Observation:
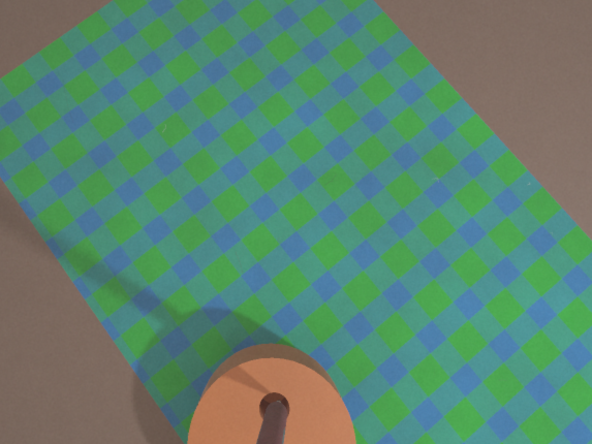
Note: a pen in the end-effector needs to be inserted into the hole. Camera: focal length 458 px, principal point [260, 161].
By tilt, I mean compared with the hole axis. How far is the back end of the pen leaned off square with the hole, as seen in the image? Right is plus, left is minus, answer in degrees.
-5°
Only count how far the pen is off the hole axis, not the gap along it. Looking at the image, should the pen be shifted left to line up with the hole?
Yes
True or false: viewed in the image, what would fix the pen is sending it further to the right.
False
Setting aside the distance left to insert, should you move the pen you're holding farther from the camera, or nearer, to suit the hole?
Farther
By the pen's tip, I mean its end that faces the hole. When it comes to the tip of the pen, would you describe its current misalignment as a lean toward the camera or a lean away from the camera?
Away
